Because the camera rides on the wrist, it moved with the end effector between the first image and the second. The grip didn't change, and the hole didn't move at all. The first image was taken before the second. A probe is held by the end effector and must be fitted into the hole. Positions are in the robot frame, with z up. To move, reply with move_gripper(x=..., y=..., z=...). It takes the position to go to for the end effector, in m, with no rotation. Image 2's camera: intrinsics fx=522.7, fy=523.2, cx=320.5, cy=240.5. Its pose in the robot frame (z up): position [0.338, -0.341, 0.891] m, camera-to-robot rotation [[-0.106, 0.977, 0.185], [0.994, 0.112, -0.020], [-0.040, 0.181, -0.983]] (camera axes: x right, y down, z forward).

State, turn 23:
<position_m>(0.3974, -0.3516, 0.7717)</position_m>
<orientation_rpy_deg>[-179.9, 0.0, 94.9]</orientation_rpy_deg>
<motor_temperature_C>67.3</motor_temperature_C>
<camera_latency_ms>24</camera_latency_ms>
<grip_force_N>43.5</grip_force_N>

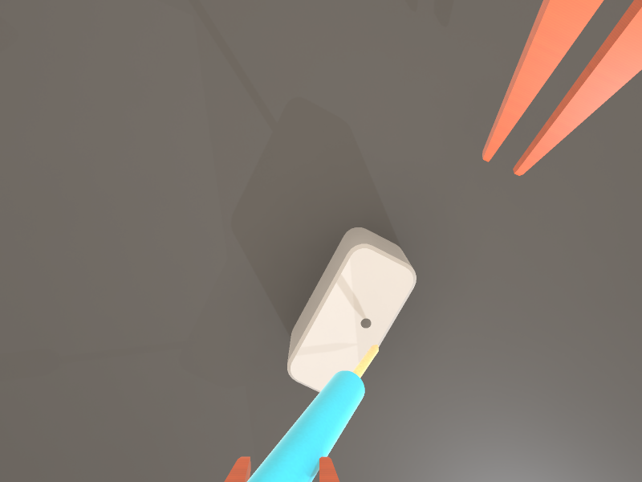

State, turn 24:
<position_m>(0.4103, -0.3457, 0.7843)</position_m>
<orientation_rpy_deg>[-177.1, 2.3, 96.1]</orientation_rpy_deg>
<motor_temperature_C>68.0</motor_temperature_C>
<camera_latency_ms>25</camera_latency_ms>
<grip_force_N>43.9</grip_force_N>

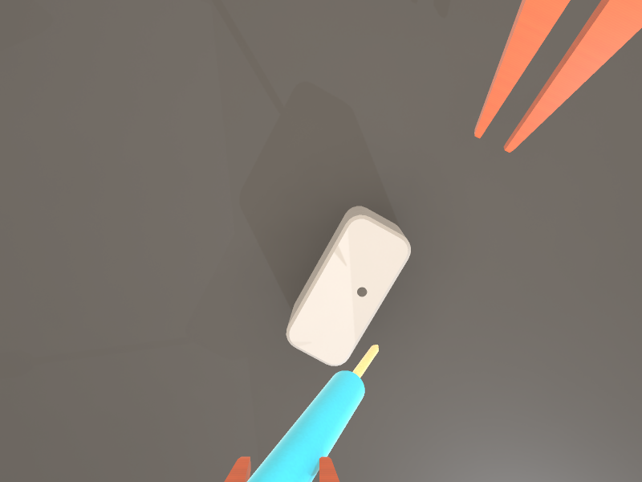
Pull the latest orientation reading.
[-177.1, 2.3, 96.1]
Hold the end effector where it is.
move_gripper(x=0.4103, y=-0.3457, z=0.7843)
